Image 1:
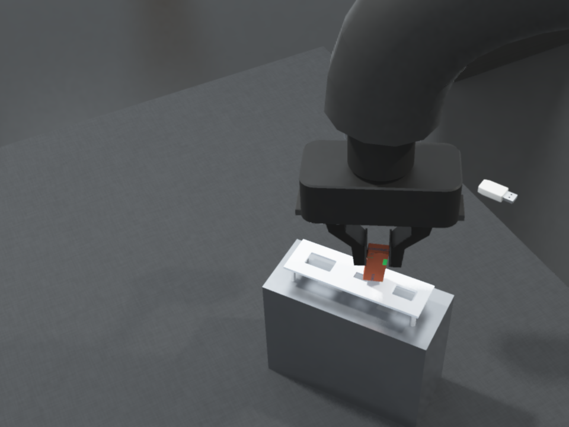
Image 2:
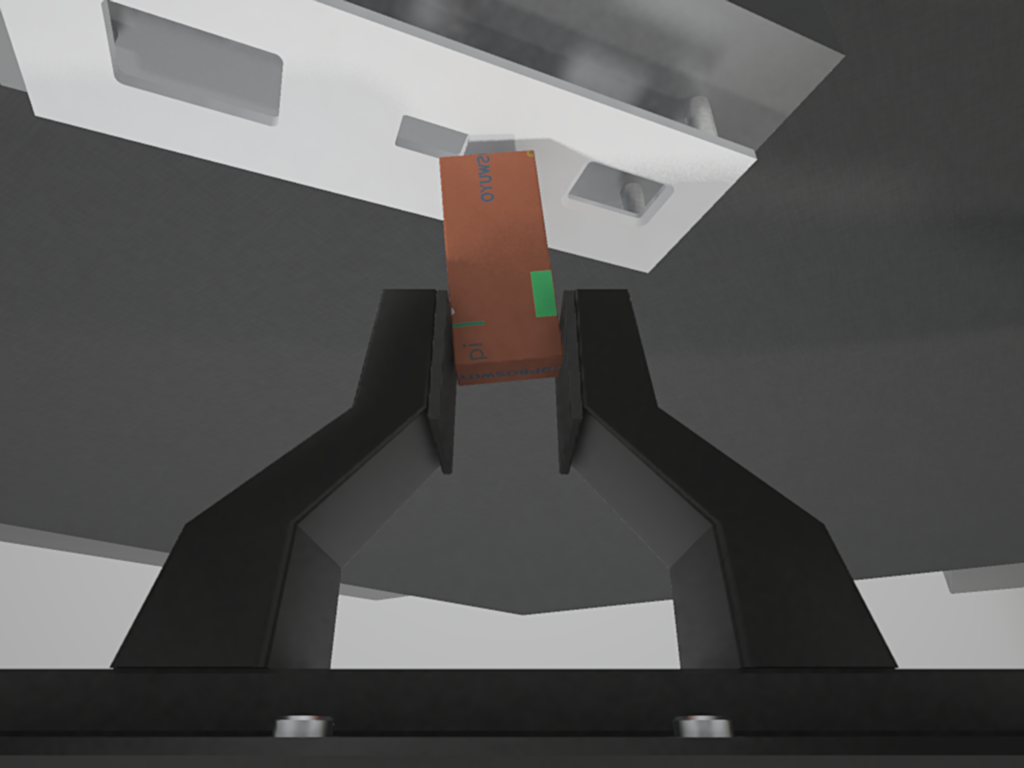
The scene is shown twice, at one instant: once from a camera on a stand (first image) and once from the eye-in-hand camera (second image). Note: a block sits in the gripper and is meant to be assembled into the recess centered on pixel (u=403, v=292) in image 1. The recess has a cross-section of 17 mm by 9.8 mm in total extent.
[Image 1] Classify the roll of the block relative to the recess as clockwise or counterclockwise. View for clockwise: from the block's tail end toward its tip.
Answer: Counterclockwise
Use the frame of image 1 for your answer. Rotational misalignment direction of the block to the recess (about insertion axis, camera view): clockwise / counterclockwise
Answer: counterclockwise
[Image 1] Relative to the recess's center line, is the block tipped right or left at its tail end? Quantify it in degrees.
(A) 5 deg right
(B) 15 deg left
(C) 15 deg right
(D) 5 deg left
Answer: A
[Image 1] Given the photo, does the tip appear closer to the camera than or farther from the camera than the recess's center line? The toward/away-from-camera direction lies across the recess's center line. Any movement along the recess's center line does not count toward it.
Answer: Farther
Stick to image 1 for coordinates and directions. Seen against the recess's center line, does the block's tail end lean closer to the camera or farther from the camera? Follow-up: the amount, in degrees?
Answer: 7 deg closer
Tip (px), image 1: [373, 276]
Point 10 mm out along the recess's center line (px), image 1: [404, 283]
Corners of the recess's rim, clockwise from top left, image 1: [396, 284], [416, 291], [411, 300], [391, 292]
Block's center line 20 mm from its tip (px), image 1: [376, 261]
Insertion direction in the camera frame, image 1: [0.04, 0.72, 0.69]
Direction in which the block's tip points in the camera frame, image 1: [-0.03, 0.62, 0.78]
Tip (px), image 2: [487, 170]
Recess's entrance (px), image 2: [617, 196]
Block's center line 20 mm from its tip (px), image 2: [498, 271]
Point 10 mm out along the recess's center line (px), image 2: [622, 236]
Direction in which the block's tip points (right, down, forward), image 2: [-0.10, -0.93, 0.35]
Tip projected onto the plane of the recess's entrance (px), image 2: [487, 152]
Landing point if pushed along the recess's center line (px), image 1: [372, 280]
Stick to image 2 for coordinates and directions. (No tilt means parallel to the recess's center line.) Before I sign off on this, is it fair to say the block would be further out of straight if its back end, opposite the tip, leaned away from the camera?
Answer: Yes
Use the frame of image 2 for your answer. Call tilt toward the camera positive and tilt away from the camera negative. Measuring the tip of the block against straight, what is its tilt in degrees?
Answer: +8°
